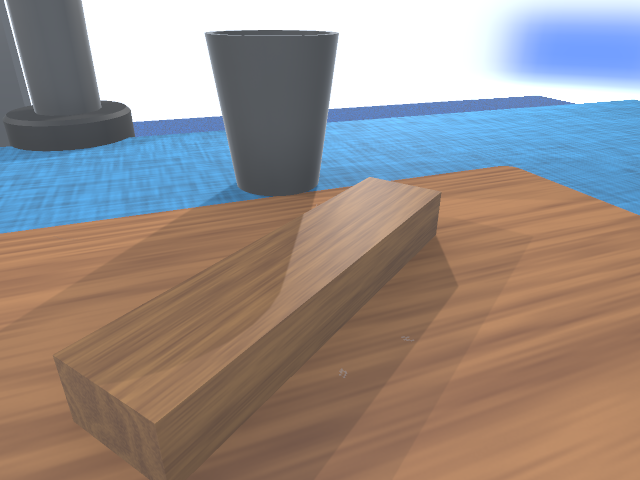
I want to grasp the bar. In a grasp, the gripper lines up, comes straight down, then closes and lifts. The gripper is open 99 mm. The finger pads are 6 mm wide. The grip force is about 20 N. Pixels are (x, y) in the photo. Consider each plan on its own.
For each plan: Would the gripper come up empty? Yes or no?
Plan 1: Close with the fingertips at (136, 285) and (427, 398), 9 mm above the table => No
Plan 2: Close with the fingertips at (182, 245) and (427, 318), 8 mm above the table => No
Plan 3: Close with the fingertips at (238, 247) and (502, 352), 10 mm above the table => No
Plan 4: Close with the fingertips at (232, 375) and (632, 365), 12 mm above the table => Yes
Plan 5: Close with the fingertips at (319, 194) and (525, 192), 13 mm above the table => Yes
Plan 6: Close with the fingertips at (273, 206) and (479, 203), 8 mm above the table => Yes
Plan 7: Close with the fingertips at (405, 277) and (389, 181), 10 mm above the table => Yes
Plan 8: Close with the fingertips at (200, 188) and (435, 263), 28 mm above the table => Yes
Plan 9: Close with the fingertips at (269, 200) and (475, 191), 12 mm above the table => Yes
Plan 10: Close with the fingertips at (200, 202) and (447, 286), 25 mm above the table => Yes
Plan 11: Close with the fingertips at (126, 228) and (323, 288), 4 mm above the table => Yes
